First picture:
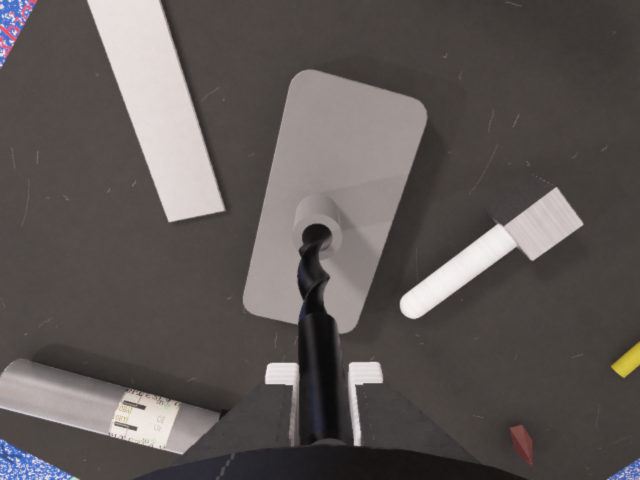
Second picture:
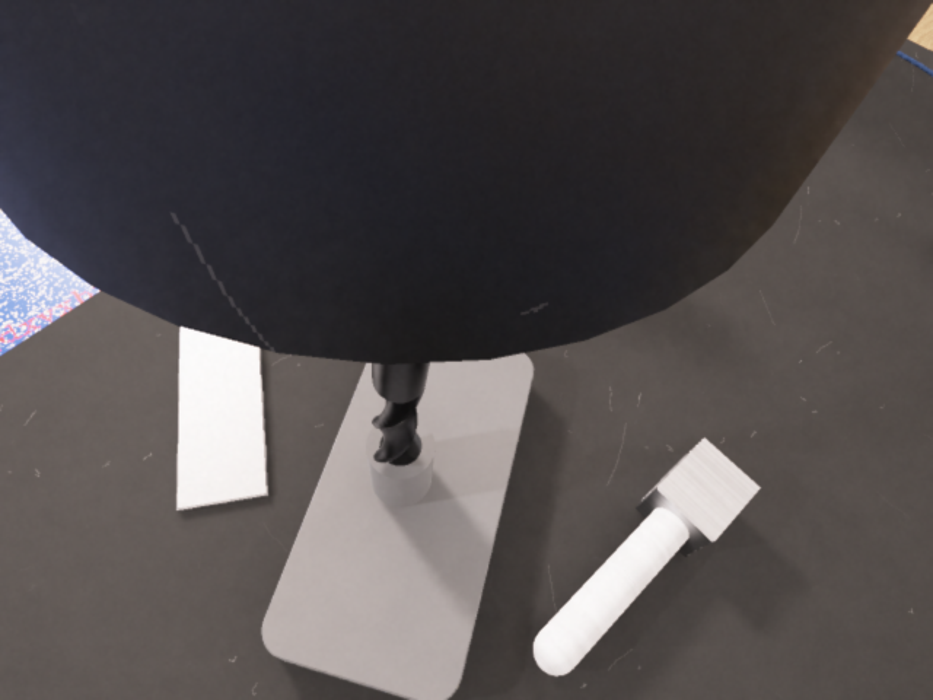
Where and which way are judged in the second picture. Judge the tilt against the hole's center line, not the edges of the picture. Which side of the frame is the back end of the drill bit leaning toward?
Right
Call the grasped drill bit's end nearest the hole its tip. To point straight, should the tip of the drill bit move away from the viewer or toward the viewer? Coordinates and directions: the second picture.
toward
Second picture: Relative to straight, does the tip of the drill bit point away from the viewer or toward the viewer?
away
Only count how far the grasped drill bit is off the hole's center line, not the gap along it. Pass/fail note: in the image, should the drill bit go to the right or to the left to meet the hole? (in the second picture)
To the right
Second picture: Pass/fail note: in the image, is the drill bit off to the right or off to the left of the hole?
Off to the left
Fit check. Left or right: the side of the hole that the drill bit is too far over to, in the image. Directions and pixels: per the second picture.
Left
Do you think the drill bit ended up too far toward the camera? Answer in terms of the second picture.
Yes
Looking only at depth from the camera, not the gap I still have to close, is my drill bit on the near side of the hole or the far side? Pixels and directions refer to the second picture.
It's on the near side.
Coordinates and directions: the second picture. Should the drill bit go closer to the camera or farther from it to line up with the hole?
Farther
